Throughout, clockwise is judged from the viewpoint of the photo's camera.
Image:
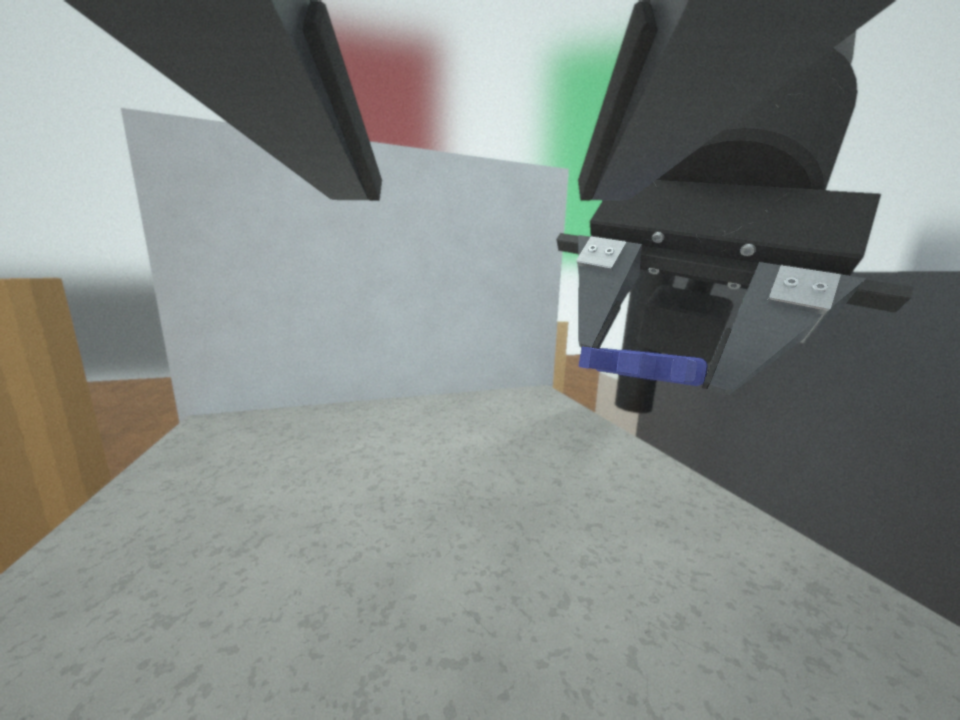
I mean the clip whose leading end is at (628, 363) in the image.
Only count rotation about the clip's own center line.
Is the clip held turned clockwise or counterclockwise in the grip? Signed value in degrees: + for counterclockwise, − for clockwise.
+12
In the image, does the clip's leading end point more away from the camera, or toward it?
Toward
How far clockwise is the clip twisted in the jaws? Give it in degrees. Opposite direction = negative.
-12
